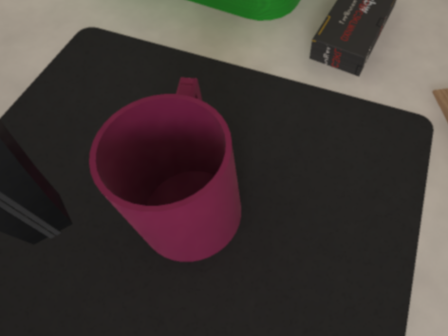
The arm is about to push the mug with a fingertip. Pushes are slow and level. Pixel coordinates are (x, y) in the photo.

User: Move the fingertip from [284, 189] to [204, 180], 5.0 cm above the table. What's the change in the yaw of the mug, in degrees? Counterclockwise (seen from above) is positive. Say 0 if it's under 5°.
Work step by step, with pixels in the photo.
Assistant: In the photo, it goes mostly left.
The center of mass is at [183, 182]. Projected to the push's height, it's at [181, 178].
The push's line passes through the center of mass.
Pushing left, through the center of mass, slides it with almost no turn.
Answer: 0
